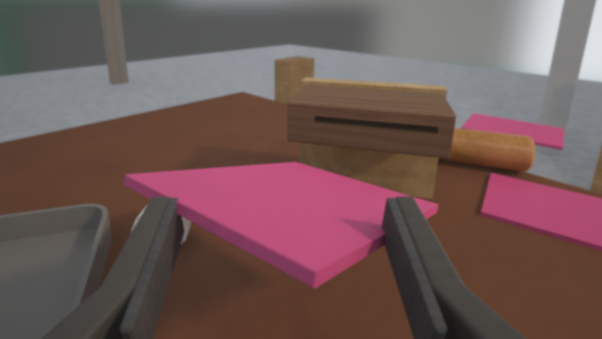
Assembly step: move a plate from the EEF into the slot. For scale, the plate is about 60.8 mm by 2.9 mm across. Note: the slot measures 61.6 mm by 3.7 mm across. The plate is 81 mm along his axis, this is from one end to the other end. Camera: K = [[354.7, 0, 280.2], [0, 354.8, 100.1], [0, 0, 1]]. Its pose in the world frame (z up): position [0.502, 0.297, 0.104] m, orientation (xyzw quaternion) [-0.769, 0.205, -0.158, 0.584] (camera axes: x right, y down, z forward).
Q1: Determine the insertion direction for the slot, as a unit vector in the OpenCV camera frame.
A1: [0.28, -0.26, 0.93]

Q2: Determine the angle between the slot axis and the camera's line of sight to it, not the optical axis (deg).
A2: 19°

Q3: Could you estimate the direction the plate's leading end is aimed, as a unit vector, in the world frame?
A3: [0.89, 0.34, -0.30]

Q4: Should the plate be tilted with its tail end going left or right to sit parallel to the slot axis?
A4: right

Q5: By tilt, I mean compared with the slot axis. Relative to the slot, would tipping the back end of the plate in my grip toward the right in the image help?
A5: Yes

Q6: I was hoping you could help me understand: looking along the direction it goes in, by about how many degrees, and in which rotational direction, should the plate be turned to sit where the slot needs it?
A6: 2° counterclockwise

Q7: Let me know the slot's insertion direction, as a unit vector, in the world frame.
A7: [0.72, 0.69, 0.00]

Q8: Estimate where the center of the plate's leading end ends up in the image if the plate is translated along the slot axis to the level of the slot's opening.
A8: (364, 140)

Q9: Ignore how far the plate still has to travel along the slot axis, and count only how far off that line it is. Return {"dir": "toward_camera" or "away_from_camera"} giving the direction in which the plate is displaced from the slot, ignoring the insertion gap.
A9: {"dir": "away_from_camera"}

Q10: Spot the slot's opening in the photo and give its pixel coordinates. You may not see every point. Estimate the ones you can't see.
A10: (373, 124)

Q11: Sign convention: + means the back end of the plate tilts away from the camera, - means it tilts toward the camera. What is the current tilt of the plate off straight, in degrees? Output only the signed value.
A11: -18

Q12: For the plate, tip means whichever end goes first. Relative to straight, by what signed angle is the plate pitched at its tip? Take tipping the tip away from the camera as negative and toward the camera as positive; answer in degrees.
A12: -18°

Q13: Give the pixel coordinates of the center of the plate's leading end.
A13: (357, 183)

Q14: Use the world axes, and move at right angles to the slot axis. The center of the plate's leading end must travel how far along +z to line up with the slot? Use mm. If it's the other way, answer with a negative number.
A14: +9.3

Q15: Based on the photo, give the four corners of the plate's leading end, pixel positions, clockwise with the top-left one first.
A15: (296, 161), (438, 204), (437, 212), (295, 168)
